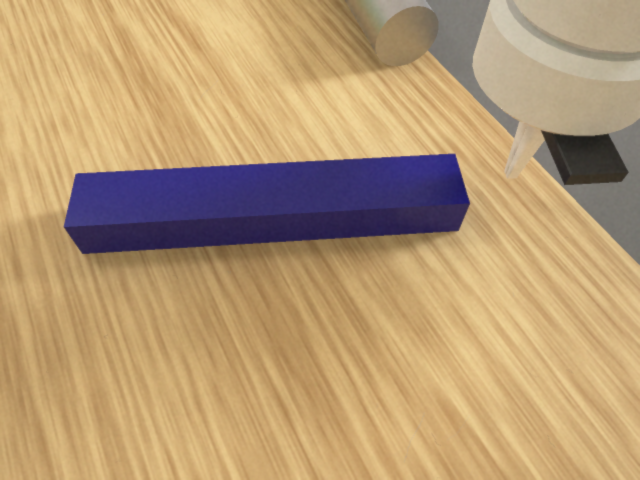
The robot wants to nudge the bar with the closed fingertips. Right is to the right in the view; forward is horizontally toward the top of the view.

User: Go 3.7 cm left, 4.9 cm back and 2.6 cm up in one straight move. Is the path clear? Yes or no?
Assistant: Yes
